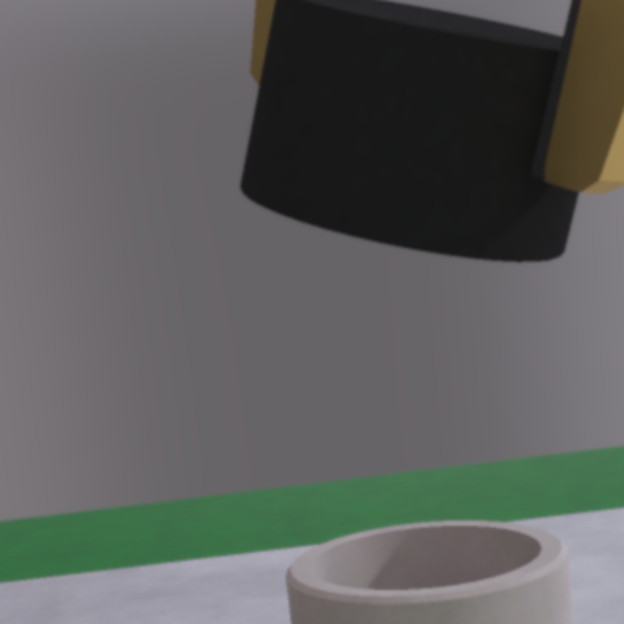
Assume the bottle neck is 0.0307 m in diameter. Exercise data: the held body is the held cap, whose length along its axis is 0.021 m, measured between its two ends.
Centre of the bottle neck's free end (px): x=424, y=556
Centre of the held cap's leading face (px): x=400, y=219
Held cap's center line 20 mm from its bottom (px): x=441, y=33
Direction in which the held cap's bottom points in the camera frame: [-0.17, 0.94, 0.29]
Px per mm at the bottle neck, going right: 9.2
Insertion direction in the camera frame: [0.12, 0.97, 0.21]
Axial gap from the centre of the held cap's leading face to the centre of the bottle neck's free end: 36 mm
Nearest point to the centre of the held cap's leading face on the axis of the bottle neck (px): x=392, y=224
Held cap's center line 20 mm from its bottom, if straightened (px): x=382, y=30
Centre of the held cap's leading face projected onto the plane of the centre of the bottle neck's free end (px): x=432, y=546
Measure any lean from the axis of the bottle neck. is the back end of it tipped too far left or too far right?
right
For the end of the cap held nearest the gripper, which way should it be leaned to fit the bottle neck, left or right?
left
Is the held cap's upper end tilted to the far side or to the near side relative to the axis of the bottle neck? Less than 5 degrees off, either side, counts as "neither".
neither
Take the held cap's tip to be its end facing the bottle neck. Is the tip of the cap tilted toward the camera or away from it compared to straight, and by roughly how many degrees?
Away from the camera, 4°
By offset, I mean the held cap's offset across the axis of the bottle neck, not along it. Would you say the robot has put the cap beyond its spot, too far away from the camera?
Yes
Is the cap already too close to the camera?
No
